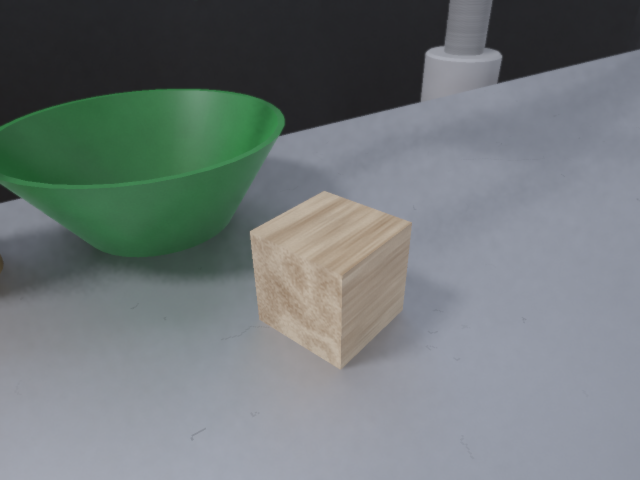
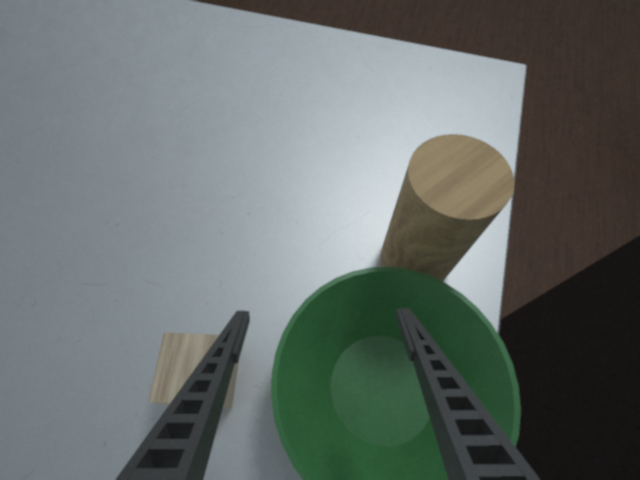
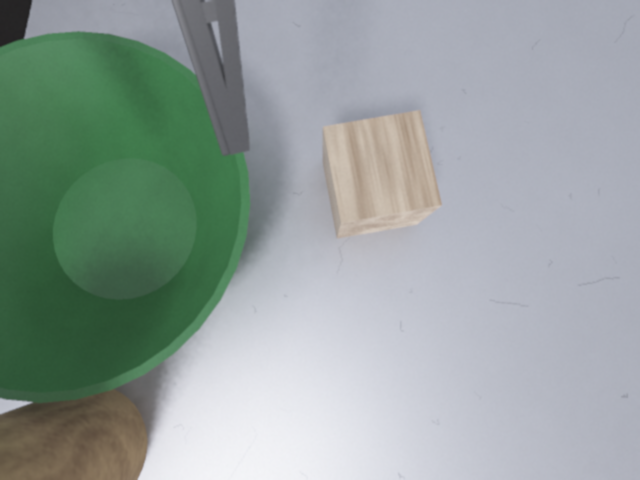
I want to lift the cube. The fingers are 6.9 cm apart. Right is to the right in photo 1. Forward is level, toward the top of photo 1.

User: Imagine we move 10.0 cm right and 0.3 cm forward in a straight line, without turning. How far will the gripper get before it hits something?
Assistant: All the way
